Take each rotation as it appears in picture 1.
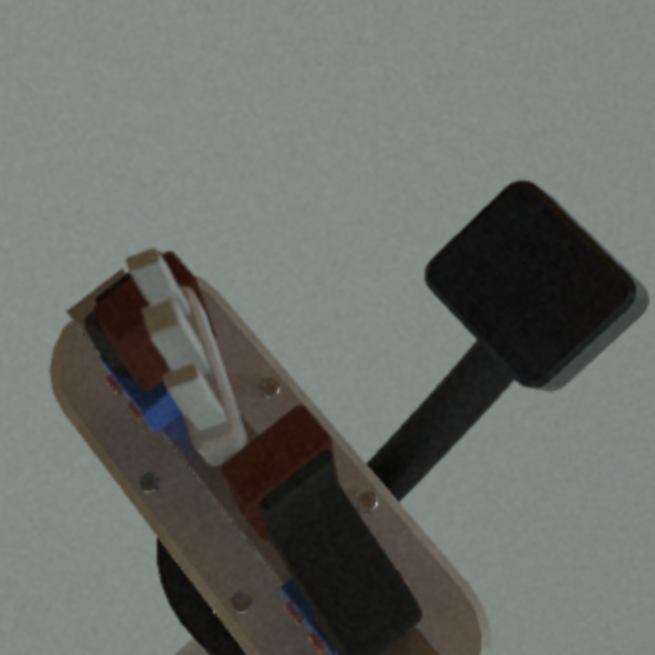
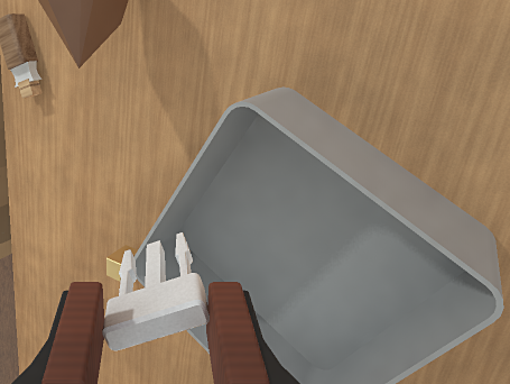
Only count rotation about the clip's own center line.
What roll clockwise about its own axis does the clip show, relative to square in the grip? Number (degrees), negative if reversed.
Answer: 20.3
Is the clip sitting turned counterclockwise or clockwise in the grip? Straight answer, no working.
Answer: clockwise
